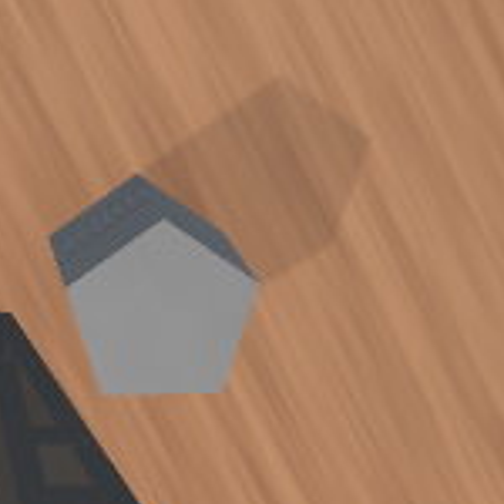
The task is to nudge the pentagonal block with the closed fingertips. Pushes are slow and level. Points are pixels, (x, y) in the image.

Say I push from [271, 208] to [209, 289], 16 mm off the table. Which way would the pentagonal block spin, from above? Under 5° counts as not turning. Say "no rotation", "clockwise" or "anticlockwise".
clockwise
